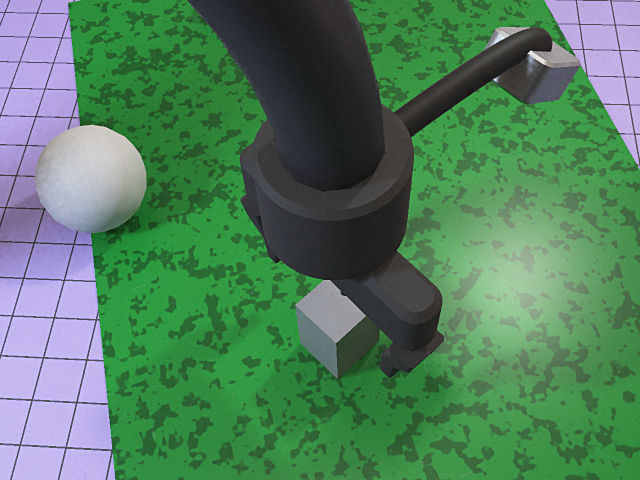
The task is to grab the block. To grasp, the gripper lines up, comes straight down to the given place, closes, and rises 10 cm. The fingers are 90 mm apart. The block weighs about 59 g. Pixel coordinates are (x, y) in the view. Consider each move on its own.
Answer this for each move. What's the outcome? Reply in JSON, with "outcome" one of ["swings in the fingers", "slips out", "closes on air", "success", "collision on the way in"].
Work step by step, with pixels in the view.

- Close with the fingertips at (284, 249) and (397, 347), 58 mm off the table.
Way in: clear.
Between the pads: nothing. They close 4 mm short of it.
Answer: {"outcome": "closes on air"}

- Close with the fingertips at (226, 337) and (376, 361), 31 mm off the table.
Way in: clear.
The fingers overlap it by 23 mm from their tips.
They meet a corner or a slope.
That's too steep for friction to hold.
Answer: {"outcome": "slips out"}
